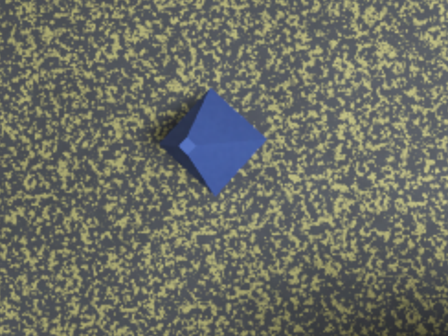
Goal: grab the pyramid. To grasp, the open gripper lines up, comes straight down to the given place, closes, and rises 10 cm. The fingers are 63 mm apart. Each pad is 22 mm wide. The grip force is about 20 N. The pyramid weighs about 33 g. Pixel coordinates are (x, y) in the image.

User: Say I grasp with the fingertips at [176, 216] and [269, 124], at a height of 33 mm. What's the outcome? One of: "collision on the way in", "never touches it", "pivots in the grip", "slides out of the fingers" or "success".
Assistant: success
